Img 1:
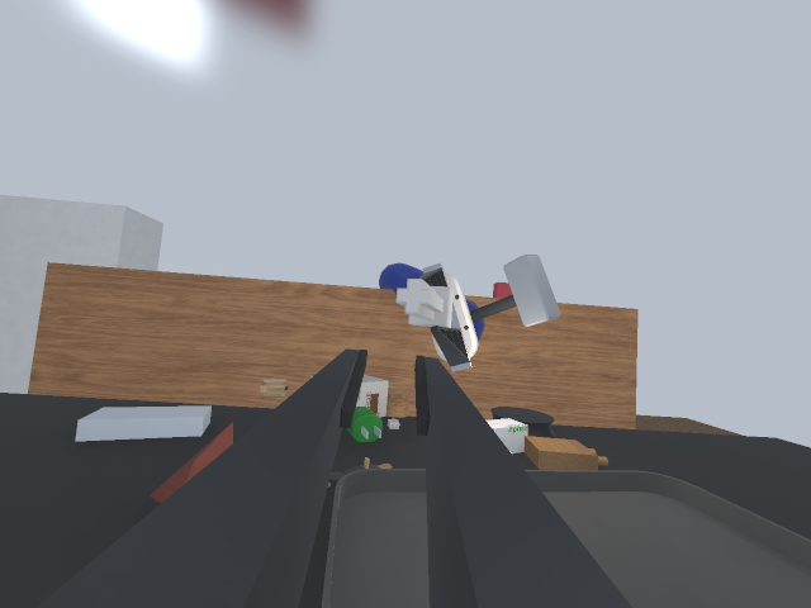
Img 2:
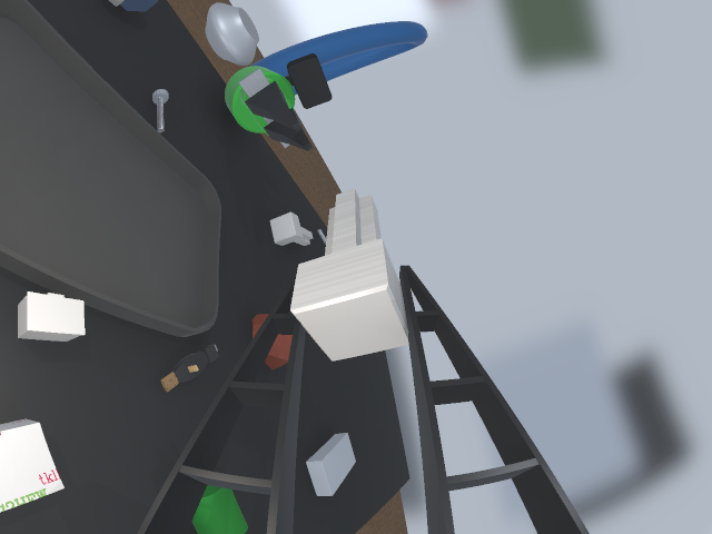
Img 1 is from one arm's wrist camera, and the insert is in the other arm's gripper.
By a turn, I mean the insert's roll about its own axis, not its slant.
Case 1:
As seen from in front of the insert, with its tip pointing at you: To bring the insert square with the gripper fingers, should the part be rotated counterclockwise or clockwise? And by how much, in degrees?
counterclockwise, 20°
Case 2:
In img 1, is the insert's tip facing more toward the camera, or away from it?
toward
